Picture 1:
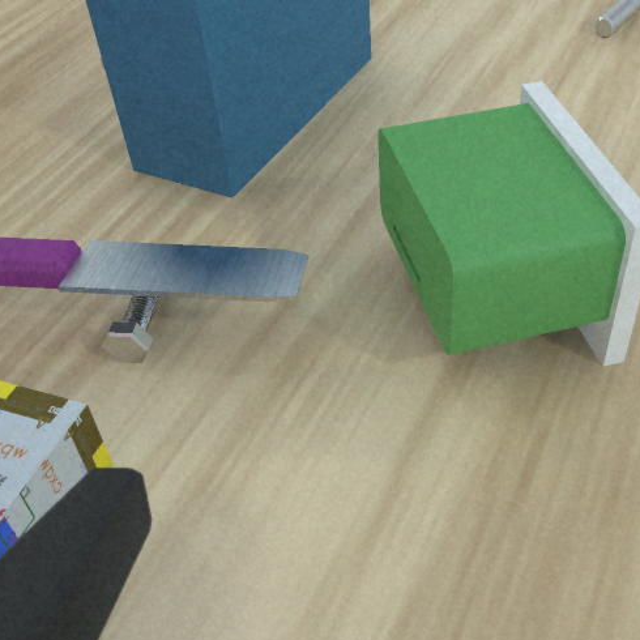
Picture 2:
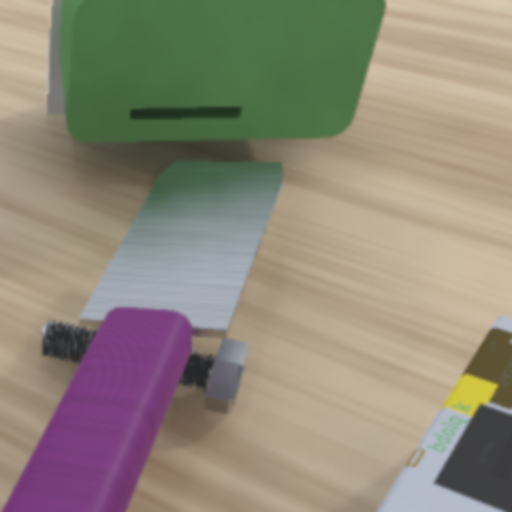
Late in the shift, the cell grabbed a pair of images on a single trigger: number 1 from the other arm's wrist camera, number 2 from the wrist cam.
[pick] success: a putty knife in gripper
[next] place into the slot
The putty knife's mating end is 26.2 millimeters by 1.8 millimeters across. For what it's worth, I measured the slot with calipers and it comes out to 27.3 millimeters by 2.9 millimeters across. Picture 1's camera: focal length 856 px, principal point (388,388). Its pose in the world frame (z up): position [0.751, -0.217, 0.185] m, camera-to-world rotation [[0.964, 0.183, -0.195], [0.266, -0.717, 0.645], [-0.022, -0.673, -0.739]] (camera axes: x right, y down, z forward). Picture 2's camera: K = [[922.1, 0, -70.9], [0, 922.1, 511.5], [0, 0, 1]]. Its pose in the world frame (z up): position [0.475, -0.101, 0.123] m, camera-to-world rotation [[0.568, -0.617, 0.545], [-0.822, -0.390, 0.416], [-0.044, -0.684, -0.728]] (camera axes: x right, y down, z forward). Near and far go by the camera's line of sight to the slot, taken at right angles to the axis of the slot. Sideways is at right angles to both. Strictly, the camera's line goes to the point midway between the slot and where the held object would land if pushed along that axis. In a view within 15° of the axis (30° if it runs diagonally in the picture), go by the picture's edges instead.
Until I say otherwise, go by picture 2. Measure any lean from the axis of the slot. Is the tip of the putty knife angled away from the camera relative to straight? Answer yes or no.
yes
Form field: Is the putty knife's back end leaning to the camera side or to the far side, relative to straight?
The back end leans 10° to the camera side.
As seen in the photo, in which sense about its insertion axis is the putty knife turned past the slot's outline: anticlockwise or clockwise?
anticlockwise
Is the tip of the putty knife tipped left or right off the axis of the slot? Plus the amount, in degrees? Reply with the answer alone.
18° right
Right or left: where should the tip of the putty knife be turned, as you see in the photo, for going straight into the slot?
left
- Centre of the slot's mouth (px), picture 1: (406,253)
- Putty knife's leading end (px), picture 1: (302,275)
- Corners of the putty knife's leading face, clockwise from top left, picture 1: (308,254), (308,257), (296,298), (296,295)
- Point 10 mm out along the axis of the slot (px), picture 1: (374,259)
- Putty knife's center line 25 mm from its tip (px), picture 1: (218,271)
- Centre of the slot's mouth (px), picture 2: (185,113)
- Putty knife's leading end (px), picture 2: (227,163)
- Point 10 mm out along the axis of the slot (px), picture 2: (191,131)
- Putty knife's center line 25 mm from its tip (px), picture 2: (202,216)
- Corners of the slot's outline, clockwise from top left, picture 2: (130,108), (242,106), (240,117), (129,119)
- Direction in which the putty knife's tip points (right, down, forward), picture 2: [0.40, -0.67, 0.63]
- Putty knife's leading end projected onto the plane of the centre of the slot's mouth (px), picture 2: (205,101)
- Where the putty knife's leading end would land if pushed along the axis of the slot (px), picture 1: (410,254)
